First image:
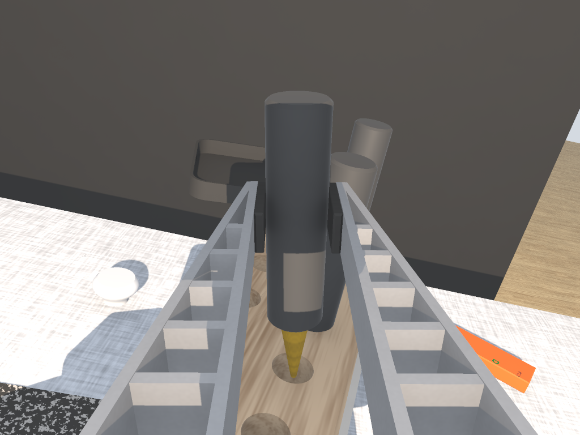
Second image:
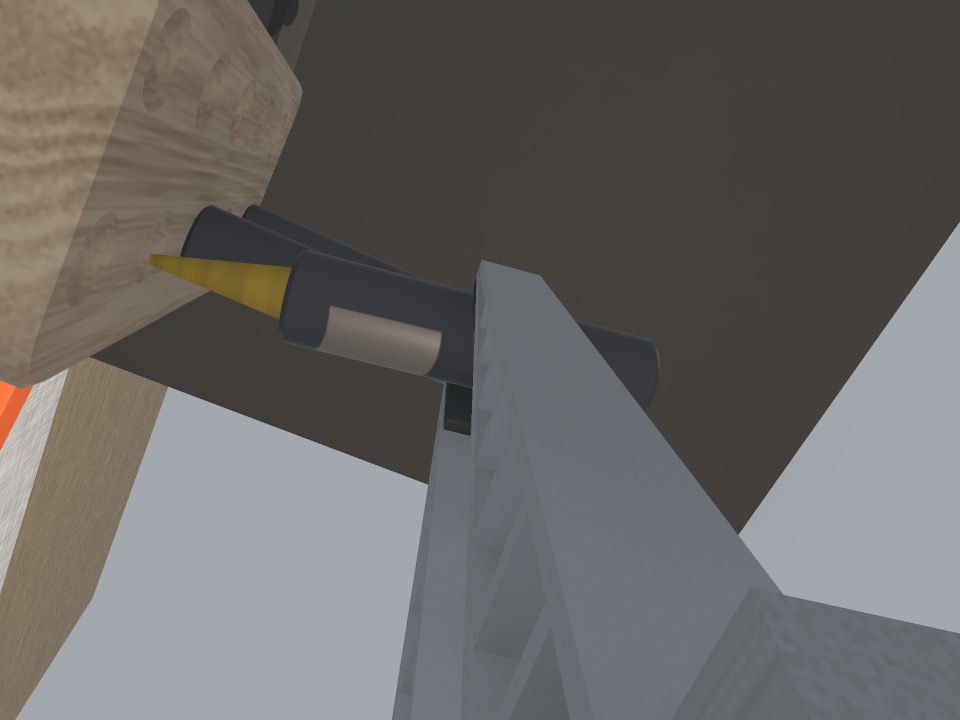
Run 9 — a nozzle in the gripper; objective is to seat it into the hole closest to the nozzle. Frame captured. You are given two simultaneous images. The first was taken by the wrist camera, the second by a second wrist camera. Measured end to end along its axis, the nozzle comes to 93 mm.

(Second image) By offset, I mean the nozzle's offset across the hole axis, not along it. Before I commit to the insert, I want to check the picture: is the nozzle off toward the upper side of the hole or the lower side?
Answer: It's off toward the lower side in the picture.
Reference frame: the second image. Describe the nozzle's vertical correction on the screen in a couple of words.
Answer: Move it up
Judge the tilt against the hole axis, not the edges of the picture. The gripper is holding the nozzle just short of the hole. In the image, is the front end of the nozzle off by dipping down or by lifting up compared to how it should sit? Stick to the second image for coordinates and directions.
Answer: down
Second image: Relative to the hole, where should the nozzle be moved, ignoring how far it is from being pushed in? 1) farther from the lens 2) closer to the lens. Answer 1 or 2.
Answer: 1
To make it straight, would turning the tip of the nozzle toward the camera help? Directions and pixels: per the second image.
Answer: Yes
